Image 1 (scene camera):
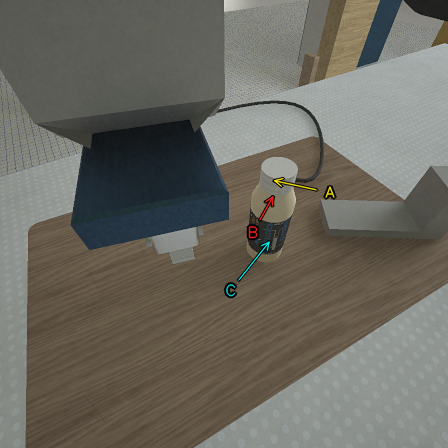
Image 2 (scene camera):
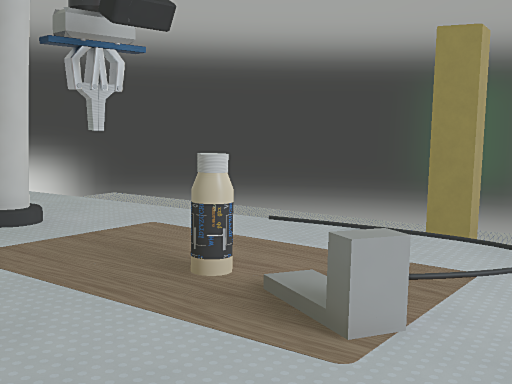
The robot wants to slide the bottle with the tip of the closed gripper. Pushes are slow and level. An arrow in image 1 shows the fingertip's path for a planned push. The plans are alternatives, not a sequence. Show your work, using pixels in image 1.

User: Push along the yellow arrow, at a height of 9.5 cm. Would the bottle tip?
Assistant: Center of mass: (269, 218)
Path: (316, 189) to (274, 180)
The push is 9.5 cm up, and the edge of the base is 1.9 cm past the center of mass.
Tipping takes table friction over about 0.2, and most tables have more.
Answer: Yes

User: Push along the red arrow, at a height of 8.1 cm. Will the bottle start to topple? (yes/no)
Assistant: Center of mass: (269, 218)
Path: (259, 220) to (272, 196)
The push is 8.1 cm up, and the edge of the base is 1.9 cm past the center of mass.
Tipping takes table friction over about 0.2, and most tables have more.
Answer: yes
